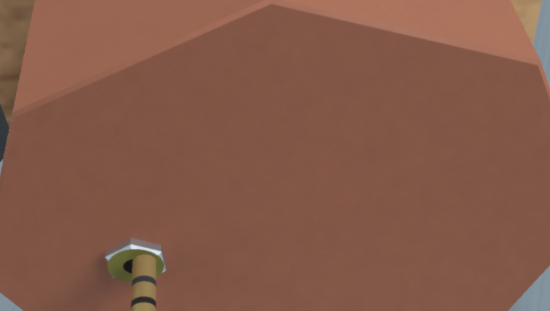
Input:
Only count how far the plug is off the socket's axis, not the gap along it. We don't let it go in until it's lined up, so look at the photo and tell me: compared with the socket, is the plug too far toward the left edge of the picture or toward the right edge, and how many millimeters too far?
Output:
Toward the right edge, 1.3 mm

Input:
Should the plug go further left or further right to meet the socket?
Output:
left

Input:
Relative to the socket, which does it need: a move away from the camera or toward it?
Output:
away

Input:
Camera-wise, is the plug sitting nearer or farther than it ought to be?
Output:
nearer

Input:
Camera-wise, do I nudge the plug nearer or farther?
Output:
farther
